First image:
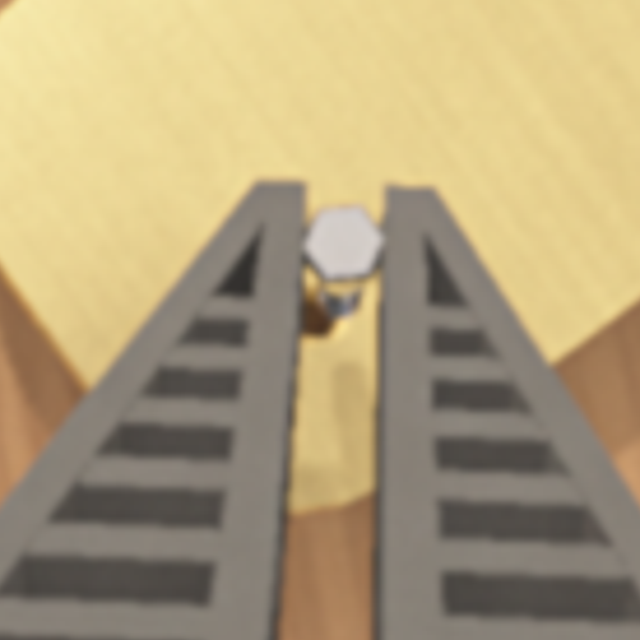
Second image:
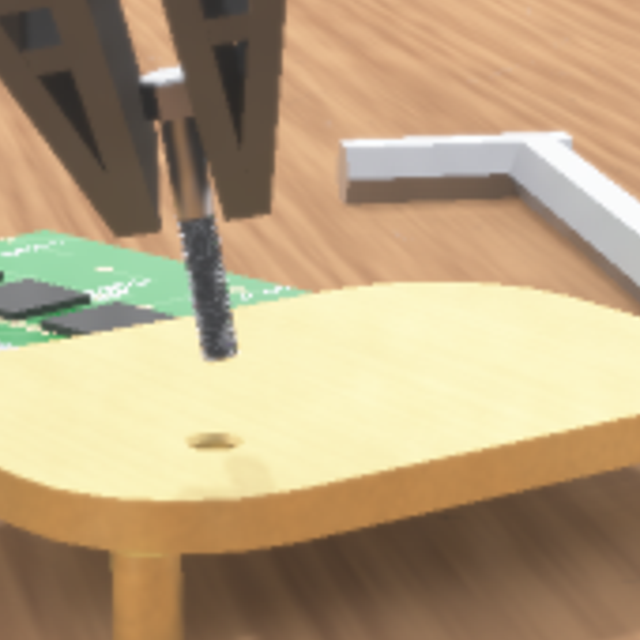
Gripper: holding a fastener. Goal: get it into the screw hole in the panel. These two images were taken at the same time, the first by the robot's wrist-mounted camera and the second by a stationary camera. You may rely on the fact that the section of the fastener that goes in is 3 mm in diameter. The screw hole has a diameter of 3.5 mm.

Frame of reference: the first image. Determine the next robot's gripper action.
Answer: Swing the fastener's top 10 deg right, pivoting on its tip. Shift the fastener 0.5 mm left. Then guide it straight in.
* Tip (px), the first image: (341, 299)
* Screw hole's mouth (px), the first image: (318, 314)
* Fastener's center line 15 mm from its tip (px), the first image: (342, 261)
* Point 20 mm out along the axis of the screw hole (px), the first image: (369, 261)
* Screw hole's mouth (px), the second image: (213, 441)
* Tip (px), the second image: (220, 356)
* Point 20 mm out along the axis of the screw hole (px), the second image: (213, 177)
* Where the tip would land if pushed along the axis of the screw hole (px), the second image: (220, 441)
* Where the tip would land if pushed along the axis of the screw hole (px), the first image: (325, 316)
